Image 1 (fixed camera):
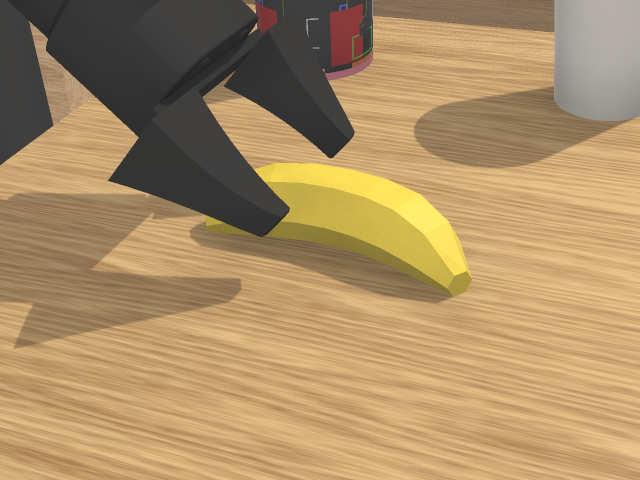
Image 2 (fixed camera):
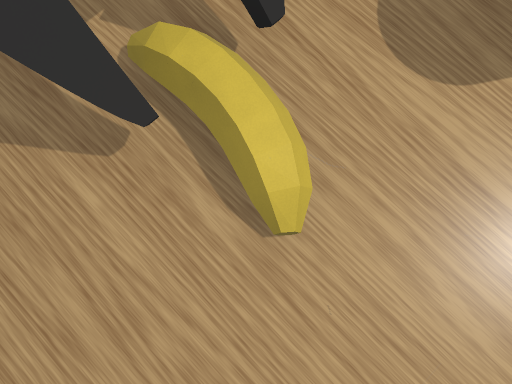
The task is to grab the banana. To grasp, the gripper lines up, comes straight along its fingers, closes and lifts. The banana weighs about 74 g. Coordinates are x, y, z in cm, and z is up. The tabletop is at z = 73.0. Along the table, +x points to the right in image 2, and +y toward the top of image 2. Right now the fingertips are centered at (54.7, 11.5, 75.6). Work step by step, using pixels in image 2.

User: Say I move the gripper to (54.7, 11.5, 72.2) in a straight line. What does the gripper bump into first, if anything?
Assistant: Path of the gripper's tip: (212, 70) to (219, 104)
Height above the table: 2.6 cm to -0.8 cm
After 2.1 cm, a finger hits the table at (150, 138).
Answer: The table
